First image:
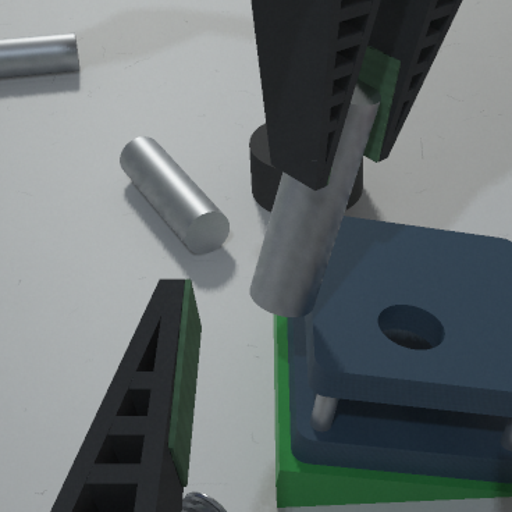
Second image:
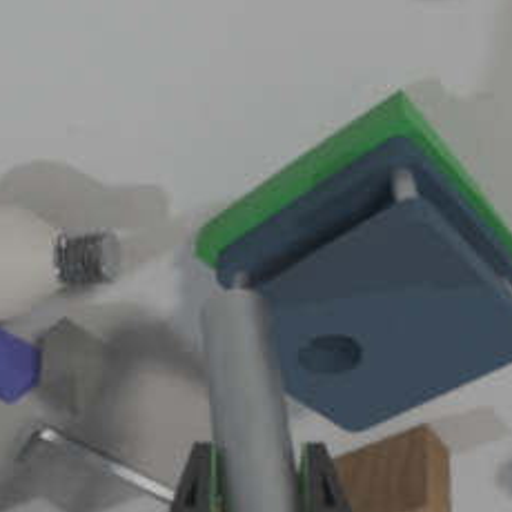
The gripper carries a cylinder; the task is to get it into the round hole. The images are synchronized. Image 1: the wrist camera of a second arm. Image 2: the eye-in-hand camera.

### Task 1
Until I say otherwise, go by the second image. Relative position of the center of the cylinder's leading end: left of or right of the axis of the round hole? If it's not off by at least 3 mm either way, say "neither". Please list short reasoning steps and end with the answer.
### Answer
Tip at x=235, y=312, round hole at x=330, y=355
Gap along the axis ≈ 4.9 mm
Pushed straight in, it lands at x=235, y=295
Its miss has a component of 92.4 px left
Scale that way ≈ 4.44 px/mm
Offset = 92.4 / 4.44 = 20.8 mm
Answer: Left
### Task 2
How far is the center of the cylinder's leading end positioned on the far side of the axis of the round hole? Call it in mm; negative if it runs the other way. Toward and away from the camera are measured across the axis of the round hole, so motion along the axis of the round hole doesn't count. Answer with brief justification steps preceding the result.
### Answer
The second image: tip at x=235, y=312, round hole at x=330, y=355
The first image: tip at x=282, y=297, round hole at x=411, y=326
Let g be the gap along the axis, d the offset away from the second image's camera, and s the offset to the right in the second image
s ≈ -20.8 mm
In the second image it looks -10.7 mm out along the axis: 0.8 g + 0.6 d + 0.04 s = -10.7
In the first image it looks -29.0 mm across the axis (right is positive): 0.93 d + 0.38 s = -29.0
Solving: g = 4.7 mm, d = -22.7 mm
Answer: -22.7
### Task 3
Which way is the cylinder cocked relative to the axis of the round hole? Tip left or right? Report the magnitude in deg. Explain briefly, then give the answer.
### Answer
Tip at x=235, y=312
30 mm back along its center line: x=251, y=433
If it were straight, that would be at x=233, y=434
The difference has a component of 17.5 px right
At about 5.32 px/mm, that's 17.5 / 5.32 = 3.3 mm
Its rear end leans asin(3.3 / 30) = 6° that way, so its tip points left
Answer: Left, 6°
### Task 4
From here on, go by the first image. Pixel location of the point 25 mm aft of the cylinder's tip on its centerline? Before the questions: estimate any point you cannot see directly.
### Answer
x=311, y=200
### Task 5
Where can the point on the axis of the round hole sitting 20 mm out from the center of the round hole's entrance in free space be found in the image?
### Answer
x=433, y=257
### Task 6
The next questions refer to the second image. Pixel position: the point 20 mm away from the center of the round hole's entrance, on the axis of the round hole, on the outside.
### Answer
x=335, y=427
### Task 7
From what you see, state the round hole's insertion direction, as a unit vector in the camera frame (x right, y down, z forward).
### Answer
[0.00, -0.85, 0.53]
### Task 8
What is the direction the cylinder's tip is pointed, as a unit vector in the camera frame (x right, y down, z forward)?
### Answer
[-0.11, -0.84, 0.53]
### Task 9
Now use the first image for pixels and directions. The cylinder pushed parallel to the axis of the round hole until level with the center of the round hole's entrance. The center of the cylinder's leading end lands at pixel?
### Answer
x=278, y=314
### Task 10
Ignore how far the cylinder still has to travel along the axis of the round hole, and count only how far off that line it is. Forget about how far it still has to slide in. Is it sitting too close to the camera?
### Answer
Yes
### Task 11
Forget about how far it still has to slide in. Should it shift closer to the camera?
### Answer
No
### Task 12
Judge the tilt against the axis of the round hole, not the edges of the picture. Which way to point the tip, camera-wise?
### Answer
Away from the camera.
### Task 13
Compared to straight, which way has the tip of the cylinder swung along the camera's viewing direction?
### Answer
Toward the camera
